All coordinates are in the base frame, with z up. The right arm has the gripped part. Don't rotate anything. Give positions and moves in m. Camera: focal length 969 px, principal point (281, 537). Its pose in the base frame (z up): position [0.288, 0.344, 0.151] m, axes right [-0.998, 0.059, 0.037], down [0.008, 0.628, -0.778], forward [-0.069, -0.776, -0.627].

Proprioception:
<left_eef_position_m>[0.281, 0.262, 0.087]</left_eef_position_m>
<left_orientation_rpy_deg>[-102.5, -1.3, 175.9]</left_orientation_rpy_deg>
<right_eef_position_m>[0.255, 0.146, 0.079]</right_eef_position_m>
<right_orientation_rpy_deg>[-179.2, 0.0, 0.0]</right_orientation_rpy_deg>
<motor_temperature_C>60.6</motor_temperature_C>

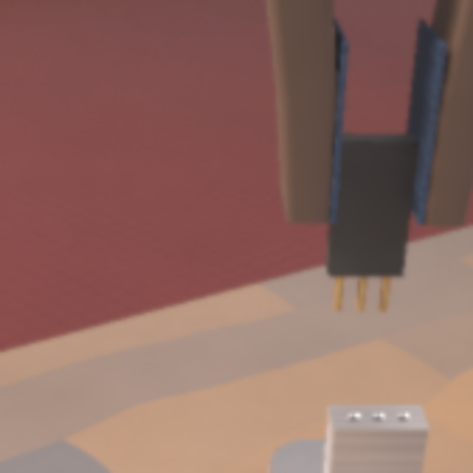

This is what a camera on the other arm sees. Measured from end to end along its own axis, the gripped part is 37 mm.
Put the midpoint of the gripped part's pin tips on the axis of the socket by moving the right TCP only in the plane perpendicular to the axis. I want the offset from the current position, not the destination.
[-0.001, 0.030, 0.000]
